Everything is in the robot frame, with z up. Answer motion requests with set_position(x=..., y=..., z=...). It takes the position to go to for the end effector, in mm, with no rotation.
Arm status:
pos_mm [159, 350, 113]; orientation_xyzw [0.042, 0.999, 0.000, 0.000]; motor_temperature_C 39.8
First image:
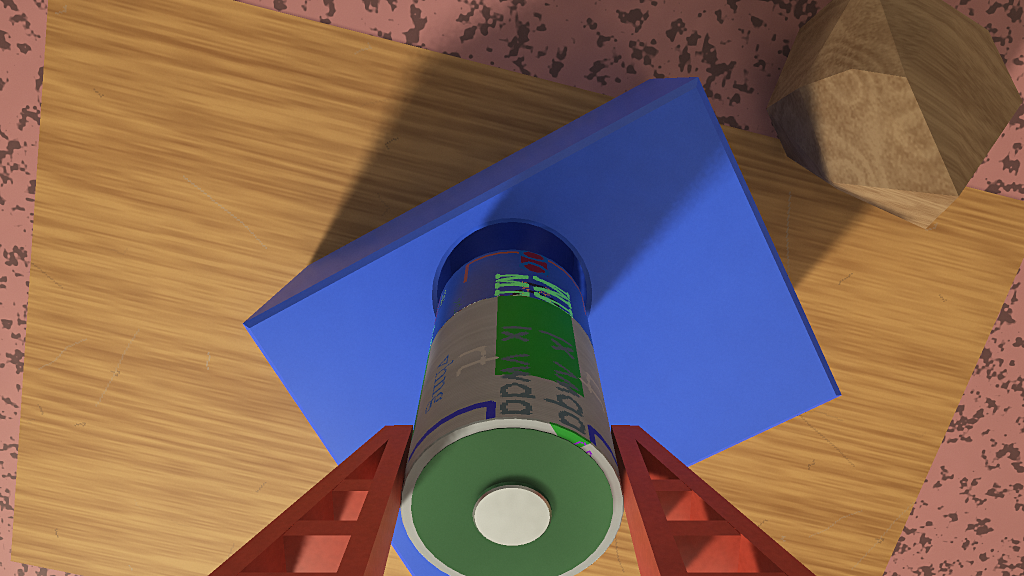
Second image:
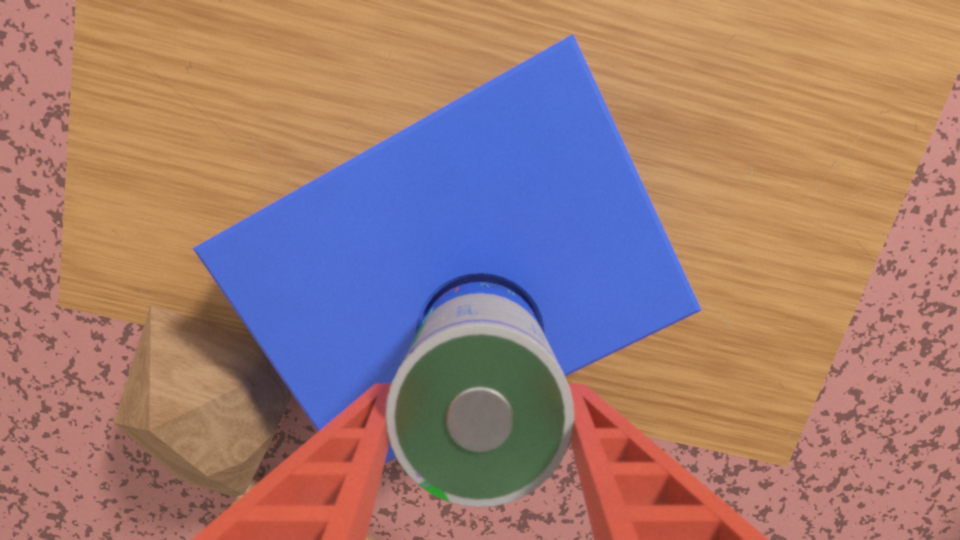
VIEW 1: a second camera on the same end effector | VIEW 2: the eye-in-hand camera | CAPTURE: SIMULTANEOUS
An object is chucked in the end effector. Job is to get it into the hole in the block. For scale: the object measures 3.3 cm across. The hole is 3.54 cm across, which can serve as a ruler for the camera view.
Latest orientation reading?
[0.042, 0.999, 0.000, 0.000]
